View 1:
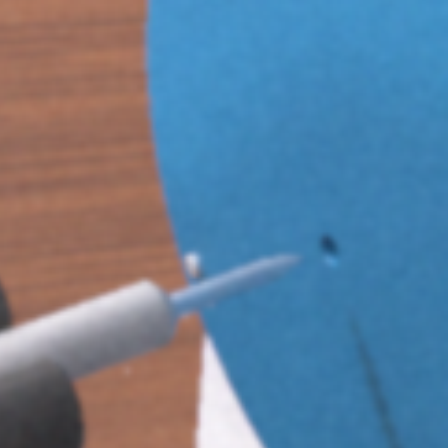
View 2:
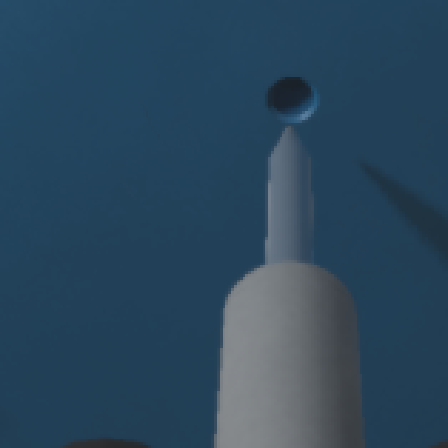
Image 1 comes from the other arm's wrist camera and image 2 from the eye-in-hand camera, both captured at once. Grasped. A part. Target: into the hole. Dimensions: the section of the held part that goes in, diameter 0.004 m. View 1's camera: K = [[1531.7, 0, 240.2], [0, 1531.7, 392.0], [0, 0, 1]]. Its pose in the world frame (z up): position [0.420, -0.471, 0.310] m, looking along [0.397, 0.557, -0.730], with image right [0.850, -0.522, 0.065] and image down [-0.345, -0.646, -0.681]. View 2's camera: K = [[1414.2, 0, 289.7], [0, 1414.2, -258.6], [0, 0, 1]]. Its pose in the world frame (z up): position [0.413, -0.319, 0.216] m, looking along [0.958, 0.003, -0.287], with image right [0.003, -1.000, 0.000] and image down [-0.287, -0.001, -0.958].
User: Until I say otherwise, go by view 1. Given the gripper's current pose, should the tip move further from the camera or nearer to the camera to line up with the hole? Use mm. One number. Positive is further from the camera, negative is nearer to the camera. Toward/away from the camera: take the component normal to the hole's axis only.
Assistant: -0.1
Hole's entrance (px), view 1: (329, 249)
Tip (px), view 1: (302, 258)
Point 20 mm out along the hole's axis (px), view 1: (228, 287)
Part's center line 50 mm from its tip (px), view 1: (33, 359)
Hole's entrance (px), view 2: (292, 99)
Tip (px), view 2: (290, 127)
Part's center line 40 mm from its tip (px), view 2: (290, 425)
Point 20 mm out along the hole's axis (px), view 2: (291, 216)
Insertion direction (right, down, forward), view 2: [0.00, -0.29, 0.96]
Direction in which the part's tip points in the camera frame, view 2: [0.00, -0.29, 0.96]
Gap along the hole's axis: 5.3 mm
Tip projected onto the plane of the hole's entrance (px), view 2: (290, 99)
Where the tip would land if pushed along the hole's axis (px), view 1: (328, 248)
